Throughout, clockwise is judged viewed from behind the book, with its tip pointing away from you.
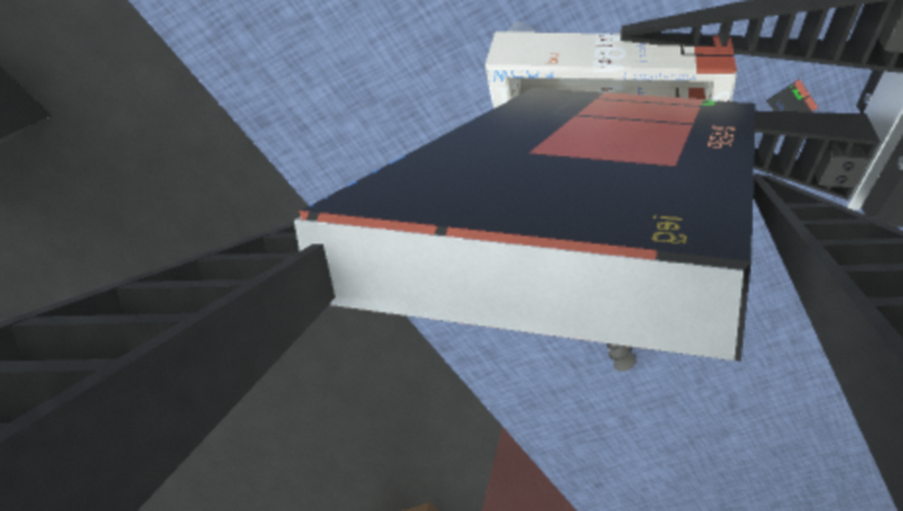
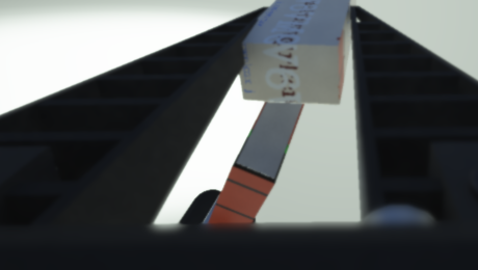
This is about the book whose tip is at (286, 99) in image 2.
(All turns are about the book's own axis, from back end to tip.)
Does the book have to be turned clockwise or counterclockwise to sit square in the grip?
Counterclockwise
